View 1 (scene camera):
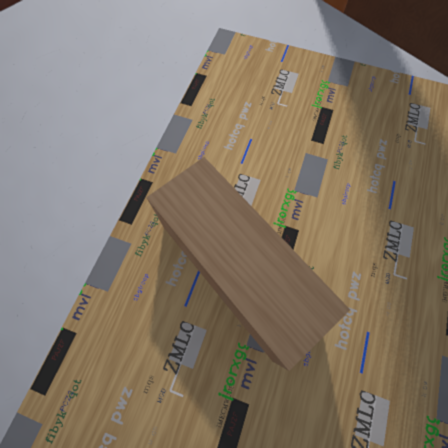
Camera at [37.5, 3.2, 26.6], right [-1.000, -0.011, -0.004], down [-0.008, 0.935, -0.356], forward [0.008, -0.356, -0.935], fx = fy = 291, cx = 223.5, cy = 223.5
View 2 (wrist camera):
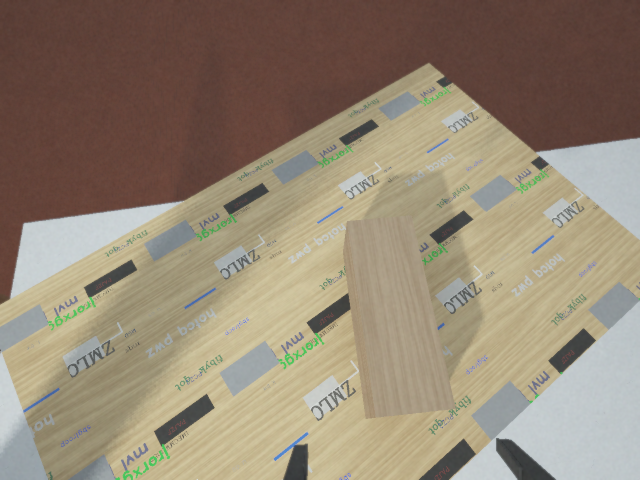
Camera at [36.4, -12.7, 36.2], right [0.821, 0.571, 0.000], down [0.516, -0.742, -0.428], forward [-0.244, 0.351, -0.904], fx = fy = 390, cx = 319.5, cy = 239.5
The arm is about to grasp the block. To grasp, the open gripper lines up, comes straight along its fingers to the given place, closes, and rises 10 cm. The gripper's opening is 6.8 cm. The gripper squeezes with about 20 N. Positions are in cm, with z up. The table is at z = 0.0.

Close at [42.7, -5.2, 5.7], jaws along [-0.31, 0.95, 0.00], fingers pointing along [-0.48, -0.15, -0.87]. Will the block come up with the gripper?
No
